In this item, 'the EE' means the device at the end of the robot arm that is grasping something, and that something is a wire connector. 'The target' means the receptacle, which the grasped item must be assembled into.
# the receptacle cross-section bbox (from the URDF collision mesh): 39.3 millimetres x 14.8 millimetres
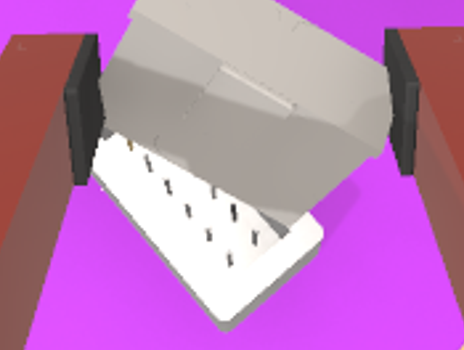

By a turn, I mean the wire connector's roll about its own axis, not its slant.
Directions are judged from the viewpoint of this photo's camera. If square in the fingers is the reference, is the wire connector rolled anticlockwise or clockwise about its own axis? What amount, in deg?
22° clockwise
